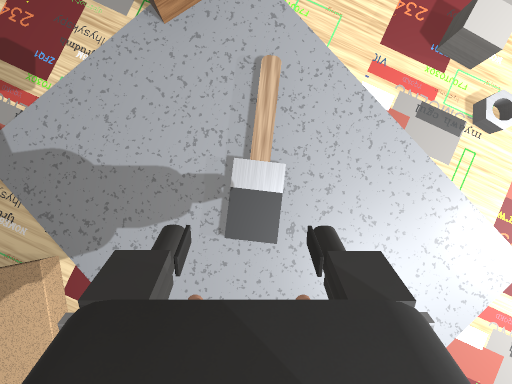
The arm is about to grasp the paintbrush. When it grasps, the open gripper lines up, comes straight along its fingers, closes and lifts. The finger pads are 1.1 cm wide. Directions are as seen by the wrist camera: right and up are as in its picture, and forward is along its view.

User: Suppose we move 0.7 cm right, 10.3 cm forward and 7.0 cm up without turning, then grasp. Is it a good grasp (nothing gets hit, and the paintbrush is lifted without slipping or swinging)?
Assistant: No

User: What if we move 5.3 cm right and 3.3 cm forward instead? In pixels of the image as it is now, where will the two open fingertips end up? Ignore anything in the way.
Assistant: (283, 226) and (379, 227)

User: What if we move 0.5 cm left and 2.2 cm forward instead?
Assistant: (189, 228) and (291, 228)
